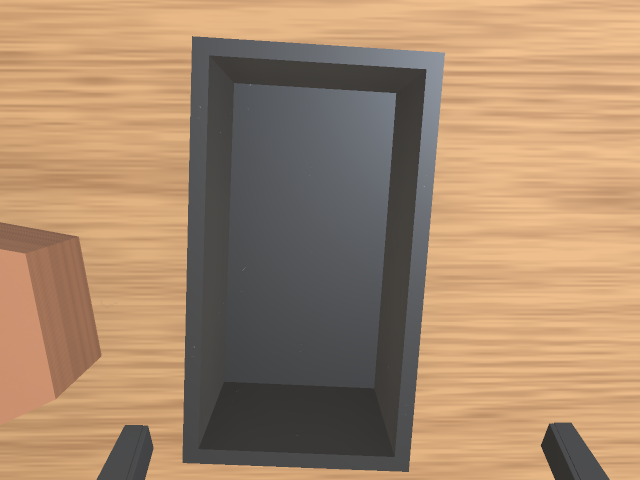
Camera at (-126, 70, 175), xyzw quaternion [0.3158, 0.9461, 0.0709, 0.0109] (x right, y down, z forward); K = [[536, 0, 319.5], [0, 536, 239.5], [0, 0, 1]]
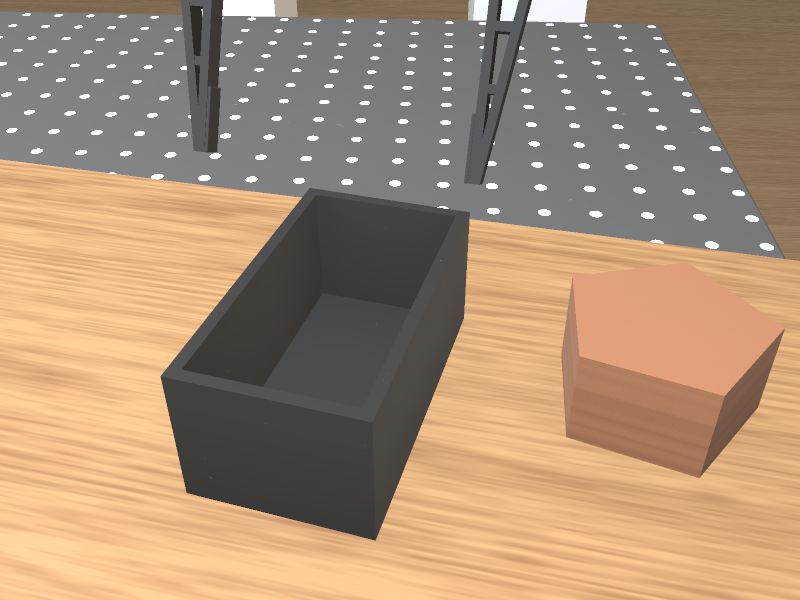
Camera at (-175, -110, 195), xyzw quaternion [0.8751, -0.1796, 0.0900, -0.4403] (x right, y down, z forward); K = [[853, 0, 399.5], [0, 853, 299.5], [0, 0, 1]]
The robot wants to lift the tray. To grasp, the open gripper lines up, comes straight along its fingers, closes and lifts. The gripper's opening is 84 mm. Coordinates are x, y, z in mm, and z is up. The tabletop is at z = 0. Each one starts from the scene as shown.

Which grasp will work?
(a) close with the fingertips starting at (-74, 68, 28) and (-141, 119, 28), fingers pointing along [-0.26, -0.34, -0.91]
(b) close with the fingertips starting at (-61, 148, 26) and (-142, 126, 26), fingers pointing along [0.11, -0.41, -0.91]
(a)

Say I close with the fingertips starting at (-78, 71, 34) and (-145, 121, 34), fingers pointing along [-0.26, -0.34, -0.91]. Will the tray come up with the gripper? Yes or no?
Yes

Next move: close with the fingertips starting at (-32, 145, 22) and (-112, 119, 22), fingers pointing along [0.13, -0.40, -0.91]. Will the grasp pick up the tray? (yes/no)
no

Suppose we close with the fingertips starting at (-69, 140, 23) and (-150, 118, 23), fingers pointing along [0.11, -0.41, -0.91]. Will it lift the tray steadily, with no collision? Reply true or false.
false

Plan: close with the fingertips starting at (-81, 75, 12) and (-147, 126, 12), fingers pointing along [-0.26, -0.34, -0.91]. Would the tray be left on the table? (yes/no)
no

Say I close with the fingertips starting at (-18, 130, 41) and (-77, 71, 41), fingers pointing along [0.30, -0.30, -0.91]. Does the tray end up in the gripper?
No.
